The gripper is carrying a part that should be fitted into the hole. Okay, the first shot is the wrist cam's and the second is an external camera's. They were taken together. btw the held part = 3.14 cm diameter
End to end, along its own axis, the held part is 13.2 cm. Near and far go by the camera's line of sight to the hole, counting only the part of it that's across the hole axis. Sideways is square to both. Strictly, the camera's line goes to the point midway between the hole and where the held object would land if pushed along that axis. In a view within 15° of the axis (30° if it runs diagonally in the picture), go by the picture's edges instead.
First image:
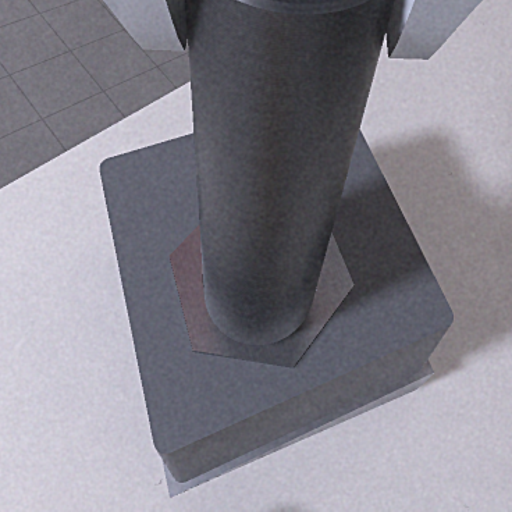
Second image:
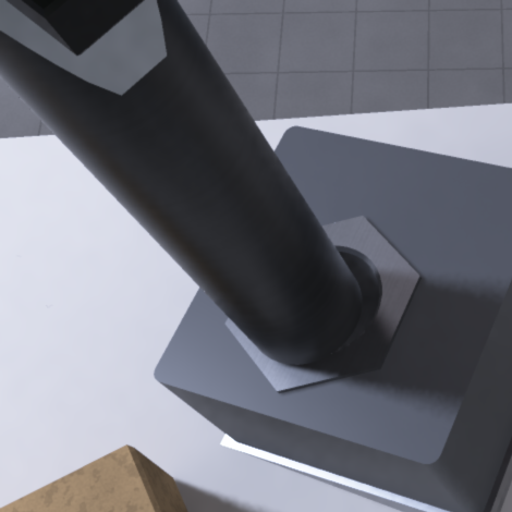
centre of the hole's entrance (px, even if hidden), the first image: (261, 270)
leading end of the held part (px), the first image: (260, 285)
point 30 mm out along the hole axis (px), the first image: (261, 225)
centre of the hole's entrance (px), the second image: (321, 299)
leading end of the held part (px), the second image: (305, 310)
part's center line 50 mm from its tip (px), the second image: (226, 210)
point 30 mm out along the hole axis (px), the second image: (276, 242)
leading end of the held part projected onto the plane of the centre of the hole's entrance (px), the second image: (307, 313)
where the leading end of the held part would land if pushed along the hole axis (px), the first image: (260, 288)
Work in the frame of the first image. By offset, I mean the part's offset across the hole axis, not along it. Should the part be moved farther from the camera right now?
Yes
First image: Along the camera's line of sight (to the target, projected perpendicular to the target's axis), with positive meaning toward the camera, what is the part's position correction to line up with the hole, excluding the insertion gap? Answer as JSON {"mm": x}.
{"mm": -5}
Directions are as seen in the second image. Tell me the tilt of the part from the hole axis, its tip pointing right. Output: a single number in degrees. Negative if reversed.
-1
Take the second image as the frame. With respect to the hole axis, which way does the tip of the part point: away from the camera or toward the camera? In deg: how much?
away, 2°
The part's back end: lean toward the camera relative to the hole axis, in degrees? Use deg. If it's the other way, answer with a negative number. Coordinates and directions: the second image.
+2
